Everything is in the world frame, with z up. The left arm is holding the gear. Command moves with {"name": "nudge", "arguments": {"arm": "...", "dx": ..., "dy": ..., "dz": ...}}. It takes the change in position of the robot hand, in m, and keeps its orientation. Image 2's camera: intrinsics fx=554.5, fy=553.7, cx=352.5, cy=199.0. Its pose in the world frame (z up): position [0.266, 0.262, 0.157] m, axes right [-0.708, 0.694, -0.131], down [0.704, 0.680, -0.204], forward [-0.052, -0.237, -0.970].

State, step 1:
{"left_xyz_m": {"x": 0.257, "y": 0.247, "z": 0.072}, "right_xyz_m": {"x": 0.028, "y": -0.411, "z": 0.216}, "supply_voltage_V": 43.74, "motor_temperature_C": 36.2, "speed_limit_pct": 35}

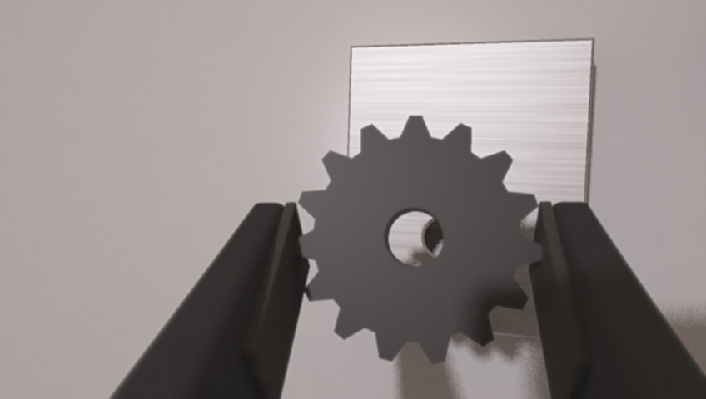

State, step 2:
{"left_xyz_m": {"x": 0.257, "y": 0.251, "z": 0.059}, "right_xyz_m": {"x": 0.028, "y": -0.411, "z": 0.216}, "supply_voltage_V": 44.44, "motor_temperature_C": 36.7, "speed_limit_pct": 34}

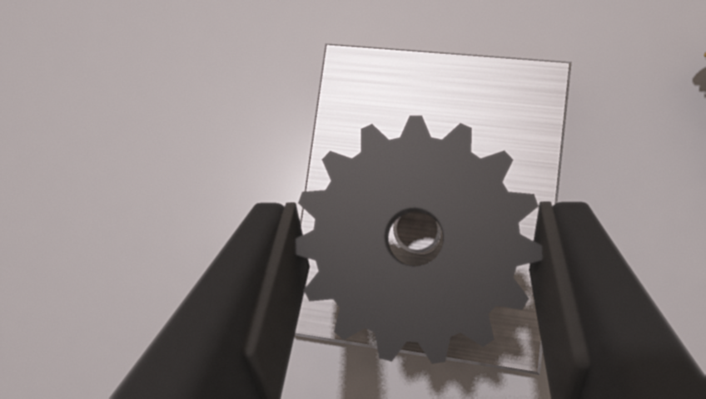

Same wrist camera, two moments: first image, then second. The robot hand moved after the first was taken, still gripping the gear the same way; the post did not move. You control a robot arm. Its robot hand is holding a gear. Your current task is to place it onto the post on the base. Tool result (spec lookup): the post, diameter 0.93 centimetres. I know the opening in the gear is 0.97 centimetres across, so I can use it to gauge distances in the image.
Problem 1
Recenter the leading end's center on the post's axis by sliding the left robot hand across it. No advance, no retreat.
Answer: {"name": "nudge", "arguments": {"arm": "left", "dx": -0.002, "dy": -0.001, "dz": 0.000}}

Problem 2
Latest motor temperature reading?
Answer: 36.7 C

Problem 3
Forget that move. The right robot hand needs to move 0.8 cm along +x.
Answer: {"name": "nudge", "arguments": {"arm": "right", "dx": 0.008, "dy": 0.000, "dz": 0.000}}
